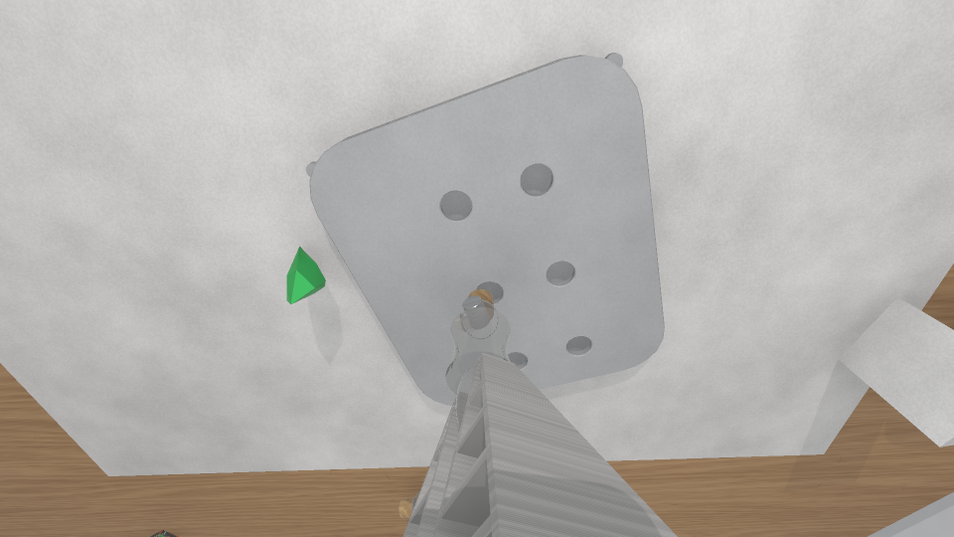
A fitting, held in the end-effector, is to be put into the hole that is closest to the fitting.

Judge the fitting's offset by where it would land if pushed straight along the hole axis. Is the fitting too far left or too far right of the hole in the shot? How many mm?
Left, 3.4 mm

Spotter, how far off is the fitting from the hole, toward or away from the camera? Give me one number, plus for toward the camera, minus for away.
+1.0 mm

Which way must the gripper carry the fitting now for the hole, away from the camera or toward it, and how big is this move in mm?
Away from the camera, 1.0 mm.

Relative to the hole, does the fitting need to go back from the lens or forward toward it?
Back from the lens, 1.0 mm.
